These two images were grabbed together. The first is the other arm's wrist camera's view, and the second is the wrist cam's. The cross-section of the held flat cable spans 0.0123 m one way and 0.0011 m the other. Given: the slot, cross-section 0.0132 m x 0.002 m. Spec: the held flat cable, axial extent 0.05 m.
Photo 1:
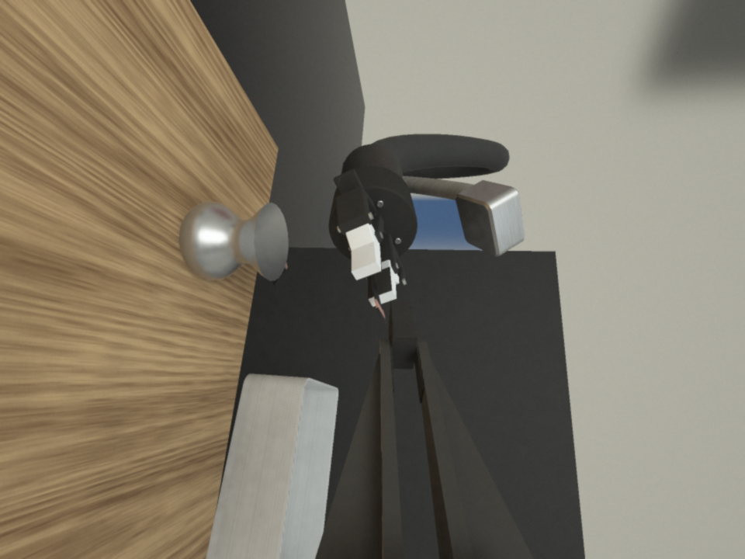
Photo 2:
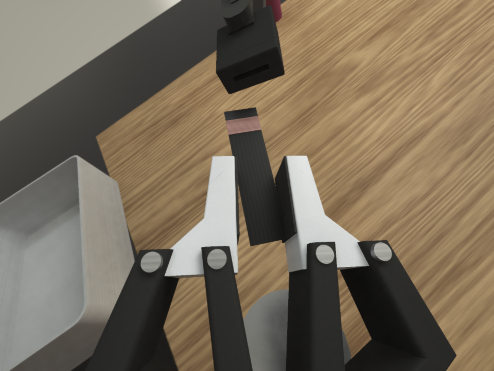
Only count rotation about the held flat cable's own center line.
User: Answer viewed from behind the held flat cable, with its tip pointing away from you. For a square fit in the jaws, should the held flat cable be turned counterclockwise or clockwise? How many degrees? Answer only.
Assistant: clockwise, 2°

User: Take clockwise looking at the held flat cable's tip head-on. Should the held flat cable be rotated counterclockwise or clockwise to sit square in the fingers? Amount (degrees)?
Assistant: counterclockwise, 2°

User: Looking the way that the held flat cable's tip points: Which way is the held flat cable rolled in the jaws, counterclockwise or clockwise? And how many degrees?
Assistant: counterclockwise, 2°

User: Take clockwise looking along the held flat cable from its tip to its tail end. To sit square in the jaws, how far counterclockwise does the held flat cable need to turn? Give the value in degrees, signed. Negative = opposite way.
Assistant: 2
